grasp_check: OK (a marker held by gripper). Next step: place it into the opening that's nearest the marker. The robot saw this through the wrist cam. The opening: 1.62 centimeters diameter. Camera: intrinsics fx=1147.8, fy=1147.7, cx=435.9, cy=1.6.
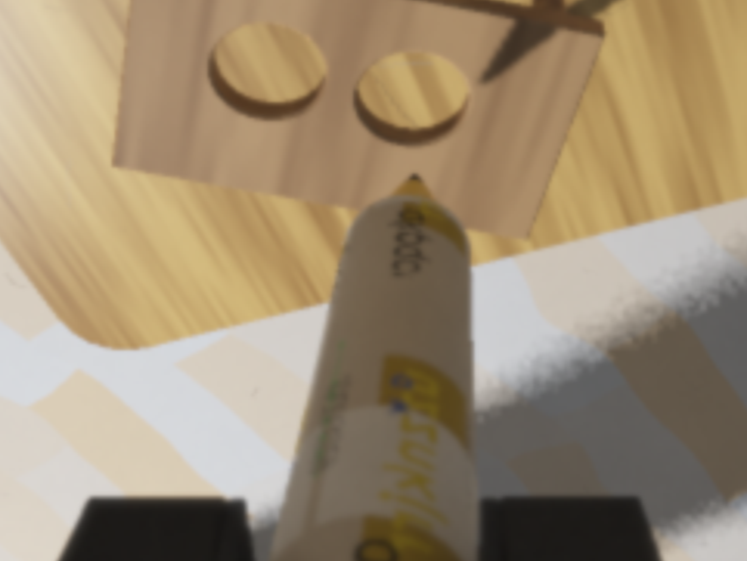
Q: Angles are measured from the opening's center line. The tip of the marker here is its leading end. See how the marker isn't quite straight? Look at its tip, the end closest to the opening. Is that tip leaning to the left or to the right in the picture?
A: Right
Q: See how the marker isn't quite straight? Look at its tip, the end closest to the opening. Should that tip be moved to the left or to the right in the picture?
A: Left
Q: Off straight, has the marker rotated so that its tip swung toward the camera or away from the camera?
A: Away from the camera
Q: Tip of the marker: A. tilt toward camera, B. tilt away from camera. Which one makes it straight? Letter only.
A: A
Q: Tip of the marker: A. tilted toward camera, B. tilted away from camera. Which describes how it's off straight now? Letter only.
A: B
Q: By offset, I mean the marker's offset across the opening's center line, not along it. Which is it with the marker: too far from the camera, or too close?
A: Too far from the camera, 5.7 mm.
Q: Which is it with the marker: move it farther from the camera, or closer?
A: Move it closer to the camera, 5.7 mm.
